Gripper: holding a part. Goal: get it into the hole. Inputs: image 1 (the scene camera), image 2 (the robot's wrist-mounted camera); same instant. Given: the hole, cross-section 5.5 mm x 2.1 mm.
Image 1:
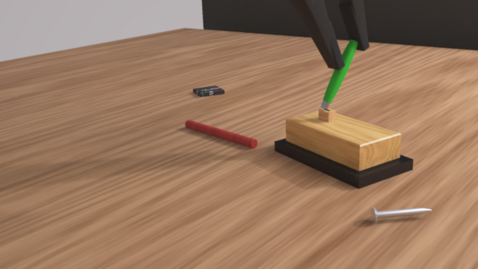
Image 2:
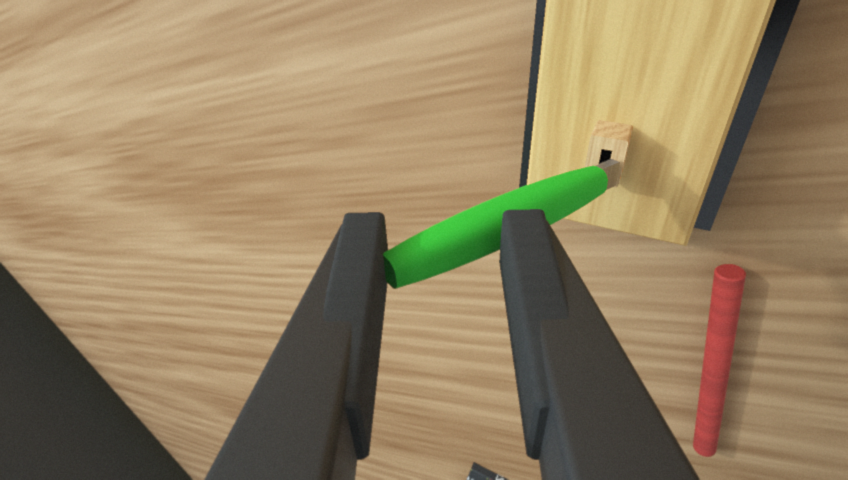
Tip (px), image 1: (323, 108)
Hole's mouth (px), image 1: (327, 109)
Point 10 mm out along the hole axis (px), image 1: (327, 96)
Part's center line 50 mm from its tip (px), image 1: (353, 42)
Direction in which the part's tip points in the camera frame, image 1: [-0.41, 0.91, 0.01]
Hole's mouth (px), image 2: (604, 162)
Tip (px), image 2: (614, 172)
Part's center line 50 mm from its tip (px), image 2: (393, 269)
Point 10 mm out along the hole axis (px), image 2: (594, 187)
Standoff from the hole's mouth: 1 mm
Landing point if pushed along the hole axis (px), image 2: (615, 168)
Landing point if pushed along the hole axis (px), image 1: (323, 110)
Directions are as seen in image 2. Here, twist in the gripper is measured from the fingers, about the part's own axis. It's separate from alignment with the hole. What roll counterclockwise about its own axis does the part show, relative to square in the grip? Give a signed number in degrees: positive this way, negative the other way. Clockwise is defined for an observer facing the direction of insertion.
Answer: 3
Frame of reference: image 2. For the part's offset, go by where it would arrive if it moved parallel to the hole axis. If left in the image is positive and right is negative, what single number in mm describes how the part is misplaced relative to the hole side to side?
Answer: -2 mm
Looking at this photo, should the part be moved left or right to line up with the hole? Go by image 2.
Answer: It should be moved left.
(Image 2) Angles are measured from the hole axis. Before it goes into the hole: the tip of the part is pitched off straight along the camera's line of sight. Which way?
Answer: Toward the lens
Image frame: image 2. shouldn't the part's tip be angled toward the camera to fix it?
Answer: no
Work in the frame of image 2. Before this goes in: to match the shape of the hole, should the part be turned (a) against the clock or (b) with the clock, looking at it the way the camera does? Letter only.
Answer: b
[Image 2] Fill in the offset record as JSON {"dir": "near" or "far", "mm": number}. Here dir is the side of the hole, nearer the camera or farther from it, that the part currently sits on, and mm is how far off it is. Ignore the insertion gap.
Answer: {"dir": "far", "mm": 1}
